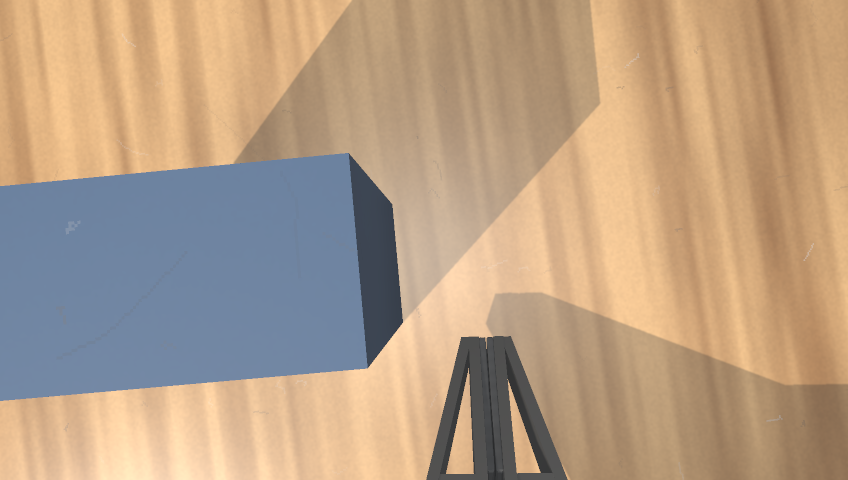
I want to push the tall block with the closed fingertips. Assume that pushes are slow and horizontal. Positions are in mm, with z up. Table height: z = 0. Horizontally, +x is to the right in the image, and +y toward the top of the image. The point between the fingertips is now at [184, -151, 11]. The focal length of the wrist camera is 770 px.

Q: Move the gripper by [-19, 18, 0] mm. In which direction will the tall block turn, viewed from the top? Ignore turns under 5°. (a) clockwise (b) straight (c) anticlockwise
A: c

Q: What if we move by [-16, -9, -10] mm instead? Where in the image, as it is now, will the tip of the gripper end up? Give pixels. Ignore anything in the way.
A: [400, 390]

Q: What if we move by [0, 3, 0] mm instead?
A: [485, 331]

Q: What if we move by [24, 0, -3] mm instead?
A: [620, 344]

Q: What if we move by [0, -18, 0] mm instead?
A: [486, 449]

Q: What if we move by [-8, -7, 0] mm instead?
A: [442, 388]
